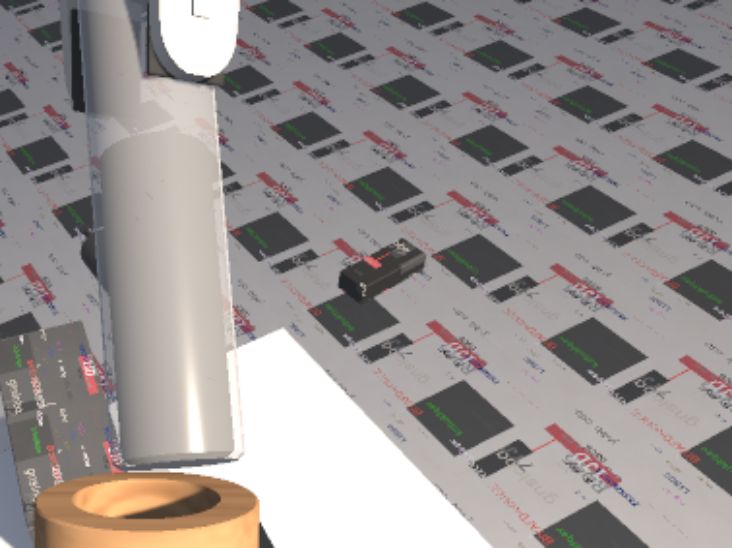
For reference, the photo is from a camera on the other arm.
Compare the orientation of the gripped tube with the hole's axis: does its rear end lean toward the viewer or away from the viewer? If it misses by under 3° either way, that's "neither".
Away
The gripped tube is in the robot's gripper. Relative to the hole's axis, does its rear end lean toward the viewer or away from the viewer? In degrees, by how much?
Away, 17°
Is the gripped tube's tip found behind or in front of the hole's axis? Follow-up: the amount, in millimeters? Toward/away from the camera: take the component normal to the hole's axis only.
Behind, 7.9 mm
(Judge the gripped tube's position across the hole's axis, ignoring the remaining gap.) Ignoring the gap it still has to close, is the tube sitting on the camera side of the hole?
No
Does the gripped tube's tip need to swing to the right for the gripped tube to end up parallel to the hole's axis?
No
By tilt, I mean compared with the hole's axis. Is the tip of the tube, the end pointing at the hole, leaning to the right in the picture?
Yes
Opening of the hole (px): (146, 497)
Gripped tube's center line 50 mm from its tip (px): (155, 170)
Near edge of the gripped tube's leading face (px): (178, 460)
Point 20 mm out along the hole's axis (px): (145, 368)
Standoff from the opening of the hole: 3.4 mm
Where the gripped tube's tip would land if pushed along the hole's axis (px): (178, 484)
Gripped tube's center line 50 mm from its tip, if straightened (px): (179, 139)
